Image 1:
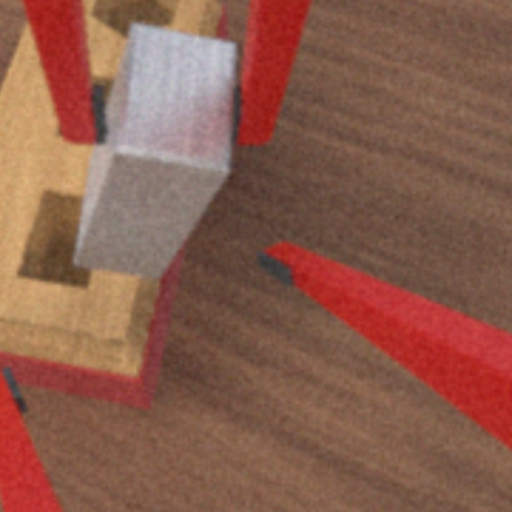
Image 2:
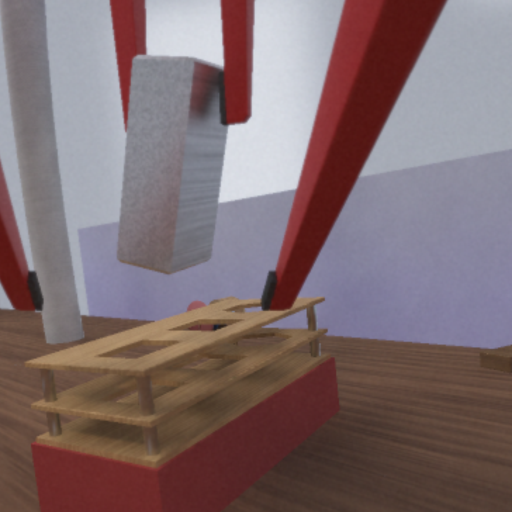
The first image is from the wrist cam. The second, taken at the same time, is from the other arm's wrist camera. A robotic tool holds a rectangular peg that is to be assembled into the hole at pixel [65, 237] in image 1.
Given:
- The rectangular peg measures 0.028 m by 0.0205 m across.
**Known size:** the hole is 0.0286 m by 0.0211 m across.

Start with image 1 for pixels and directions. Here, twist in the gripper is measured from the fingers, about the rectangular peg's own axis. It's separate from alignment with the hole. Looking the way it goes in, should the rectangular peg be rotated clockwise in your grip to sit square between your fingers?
No
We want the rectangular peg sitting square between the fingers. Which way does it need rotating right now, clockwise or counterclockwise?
It needs rotating counterclockwise, by 5°.
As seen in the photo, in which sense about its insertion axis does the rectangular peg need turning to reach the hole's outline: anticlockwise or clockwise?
clockwise
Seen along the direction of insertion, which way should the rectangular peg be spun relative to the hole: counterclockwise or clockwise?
It should be spun clockwise.
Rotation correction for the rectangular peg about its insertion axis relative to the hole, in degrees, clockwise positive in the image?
+7
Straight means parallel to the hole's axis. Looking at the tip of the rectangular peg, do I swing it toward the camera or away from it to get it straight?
Toward
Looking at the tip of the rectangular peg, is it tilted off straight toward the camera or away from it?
Away
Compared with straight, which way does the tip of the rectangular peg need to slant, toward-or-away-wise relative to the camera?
Toward the camera
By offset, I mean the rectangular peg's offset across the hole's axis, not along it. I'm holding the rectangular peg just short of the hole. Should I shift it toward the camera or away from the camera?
I should shift it away from the camera.
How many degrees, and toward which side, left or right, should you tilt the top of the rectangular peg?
14 degrees, left
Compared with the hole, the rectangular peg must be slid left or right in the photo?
Left
